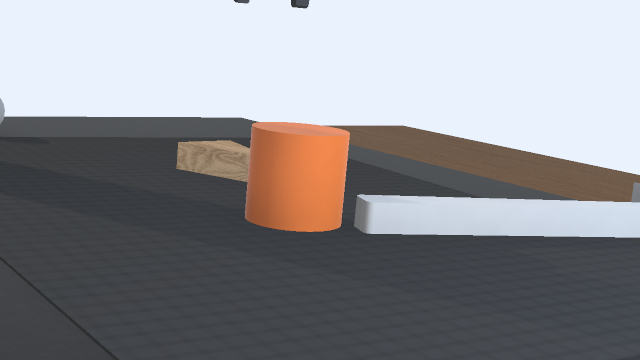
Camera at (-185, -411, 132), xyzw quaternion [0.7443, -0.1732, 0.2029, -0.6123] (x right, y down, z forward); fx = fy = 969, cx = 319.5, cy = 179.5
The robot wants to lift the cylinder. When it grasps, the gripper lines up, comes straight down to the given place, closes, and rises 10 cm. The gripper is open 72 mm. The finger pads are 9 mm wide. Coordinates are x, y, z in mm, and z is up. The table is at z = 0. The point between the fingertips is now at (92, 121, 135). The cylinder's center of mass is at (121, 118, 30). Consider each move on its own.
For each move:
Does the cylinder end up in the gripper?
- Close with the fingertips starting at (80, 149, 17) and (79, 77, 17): No.
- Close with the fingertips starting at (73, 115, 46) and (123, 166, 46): No.
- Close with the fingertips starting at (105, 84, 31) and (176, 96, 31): No.
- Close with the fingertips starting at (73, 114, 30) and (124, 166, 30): No.
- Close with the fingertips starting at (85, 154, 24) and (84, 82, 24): No.
